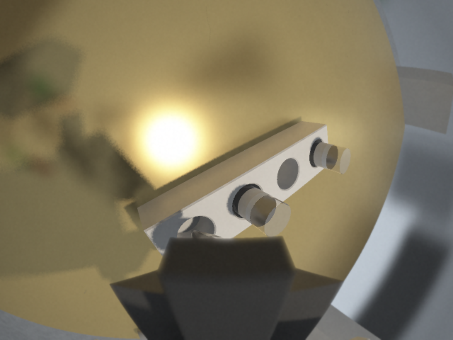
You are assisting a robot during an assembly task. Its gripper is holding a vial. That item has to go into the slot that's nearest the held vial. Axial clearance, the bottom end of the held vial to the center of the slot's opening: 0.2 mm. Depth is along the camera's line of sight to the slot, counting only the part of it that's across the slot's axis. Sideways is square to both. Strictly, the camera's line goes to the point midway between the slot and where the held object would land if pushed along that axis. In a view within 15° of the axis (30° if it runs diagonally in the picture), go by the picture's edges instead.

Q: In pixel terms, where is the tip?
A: [195, 233]
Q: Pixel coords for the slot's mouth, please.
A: [196, 234]
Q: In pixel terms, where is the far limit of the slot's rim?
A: [205, 246]
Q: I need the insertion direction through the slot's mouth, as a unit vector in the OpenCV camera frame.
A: [-0.50, -0.28, 0.82]
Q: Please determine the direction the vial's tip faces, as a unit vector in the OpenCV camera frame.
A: [-0.50, -0.28, 0.82]
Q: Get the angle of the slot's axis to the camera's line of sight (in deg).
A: 41
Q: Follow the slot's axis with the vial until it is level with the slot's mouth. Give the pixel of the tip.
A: [194, 233]
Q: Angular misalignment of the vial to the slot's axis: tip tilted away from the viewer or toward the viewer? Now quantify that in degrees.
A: 0°
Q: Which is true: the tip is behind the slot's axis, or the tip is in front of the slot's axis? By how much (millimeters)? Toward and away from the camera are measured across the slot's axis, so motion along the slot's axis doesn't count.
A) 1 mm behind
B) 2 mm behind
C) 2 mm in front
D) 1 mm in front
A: C
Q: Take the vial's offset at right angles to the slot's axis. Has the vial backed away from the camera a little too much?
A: No
